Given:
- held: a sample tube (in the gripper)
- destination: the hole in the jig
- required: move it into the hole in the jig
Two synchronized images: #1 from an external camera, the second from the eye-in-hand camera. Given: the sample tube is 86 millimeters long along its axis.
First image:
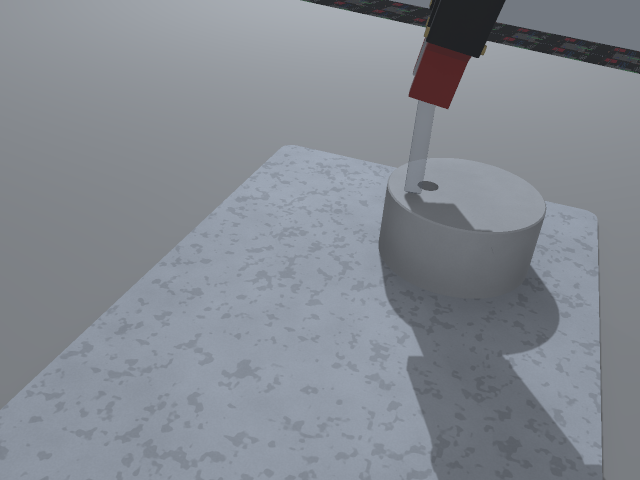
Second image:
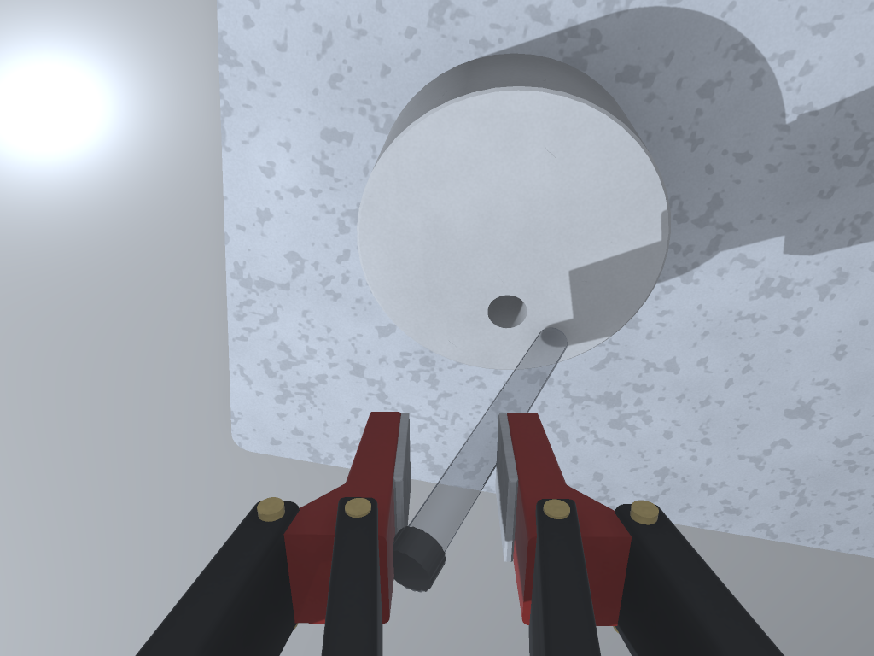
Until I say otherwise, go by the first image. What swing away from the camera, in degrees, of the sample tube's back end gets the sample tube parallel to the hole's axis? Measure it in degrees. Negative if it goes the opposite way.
-24
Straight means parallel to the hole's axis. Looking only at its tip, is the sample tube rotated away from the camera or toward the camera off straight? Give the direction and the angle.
Toward the camera, 24°
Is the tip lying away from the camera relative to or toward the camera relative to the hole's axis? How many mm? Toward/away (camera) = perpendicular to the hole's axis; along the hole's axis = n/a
14.3 mm toward
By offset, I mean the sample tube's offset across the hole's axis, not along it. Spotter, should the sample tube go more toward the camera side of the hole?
No
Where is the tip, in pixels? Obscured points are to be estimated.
x=412, y=192
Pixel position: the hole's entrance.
x=428, y=185
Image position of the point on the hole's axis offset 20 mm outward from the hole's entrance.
x=434, y=151
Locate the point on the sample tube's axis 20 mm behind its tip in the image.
x=418, y=154
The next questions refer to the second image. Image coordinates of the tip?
x=553, y=339
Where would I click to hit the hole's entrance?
x=507, y=311
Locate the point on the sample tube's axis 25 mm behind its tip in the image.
x=522, y=388
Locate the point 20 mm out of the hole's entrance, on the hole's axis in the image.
x=508, y=352
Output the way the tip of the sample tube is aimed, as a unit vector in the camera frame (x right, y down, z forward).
[0.47, -0.50, 0.73]
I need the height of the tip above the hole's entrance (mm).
1.8
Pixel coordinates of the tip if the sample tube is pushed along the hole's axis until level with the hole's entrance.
x=553, y=336
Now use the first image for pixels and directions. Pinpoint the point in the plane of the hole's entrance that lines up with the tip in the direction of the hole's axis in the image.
x=412, y=195
